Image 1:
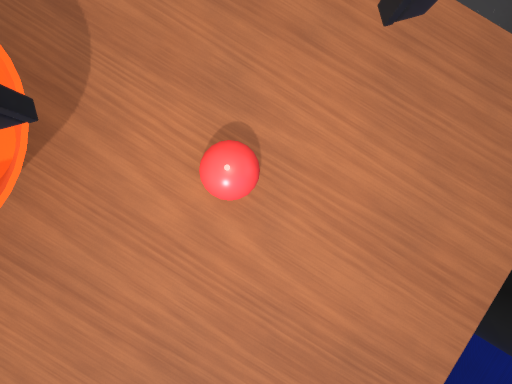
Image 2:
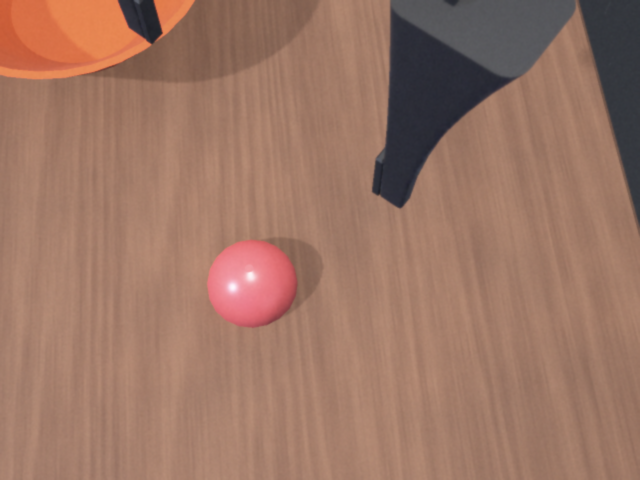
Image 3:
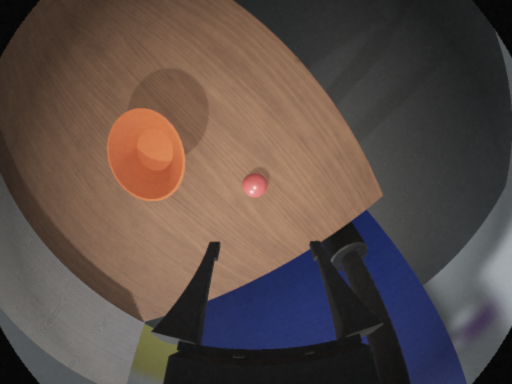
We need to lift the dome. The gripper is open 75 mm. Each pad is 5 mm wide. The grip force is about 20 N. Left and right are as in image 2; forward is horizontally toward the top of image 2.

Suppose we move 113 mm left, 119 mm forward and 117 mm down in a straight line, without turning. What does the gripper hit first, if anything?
The bowl
